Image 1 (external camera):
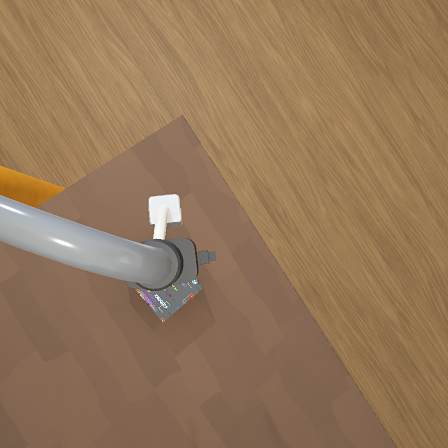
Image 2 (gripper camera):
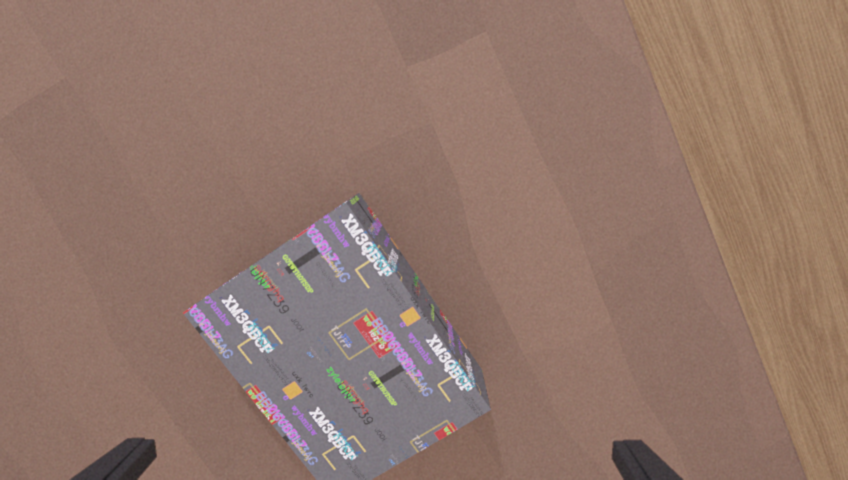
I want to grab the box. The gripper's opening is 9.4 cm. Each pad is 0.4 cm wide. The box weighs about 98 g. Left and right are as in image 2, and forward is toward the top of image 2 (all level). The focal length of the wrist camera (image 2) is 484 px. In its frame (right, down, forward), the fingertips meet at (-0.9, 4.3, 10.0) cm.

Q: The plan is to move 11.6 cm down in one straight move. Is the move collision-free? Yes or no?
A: No

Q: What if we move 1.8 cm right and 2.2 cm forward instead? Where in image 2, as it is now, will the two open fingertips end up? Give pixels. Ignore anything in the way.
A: (236, 348) and (714, 348)
